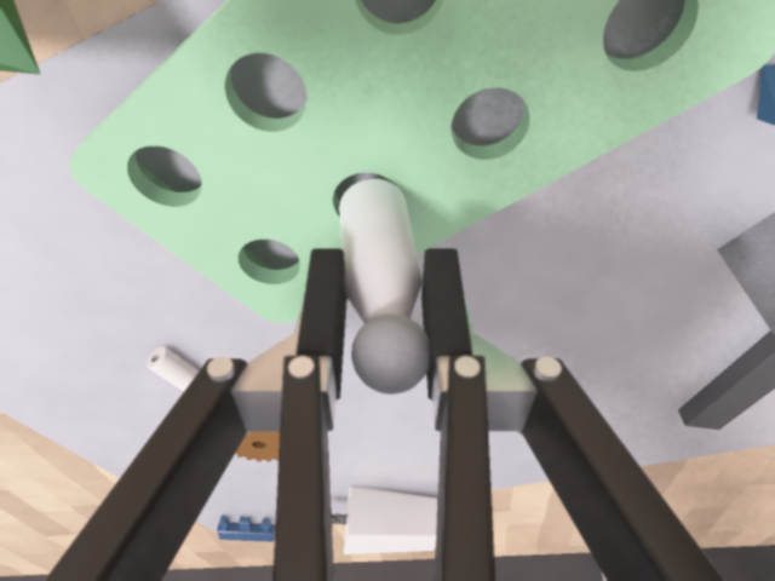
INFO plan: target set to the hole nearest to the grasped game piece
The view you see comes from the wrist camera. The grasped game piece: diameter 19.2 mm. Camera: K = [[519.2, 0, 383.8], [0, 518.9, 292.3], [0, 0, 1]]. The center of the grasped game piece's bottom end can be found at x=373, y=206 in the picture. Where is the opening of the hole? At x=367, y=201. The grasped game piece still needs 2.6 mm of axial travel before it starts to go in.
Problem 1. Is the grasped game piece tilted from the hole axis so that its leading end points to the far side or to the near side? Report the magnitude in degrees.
far side, 2 degrees
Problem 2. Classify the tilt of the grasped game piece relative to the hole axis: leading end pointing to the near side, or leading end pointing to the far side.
far side
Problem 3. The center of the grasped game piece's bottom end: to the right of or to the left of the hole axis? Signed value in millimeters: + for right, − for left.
+1.8
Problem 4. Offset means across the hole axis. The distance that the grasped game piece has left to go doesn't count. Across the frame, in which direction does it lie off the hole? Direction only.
right
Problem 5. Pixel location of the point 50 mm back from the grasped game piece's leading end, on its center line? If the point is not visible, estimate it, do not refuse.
x=389, y=337
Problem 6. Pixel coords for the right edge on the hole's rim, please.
x=401, y=203
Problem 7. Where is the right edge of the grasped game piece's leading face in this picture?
x=404, y=206
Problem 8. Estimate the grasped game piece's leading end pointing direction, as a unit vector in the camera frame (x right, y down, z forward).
[-0.09, -0.70, 0.71]
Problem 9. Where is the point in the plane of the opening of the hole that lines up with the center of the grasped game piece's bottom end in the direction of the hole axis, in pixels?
x=373, y=201
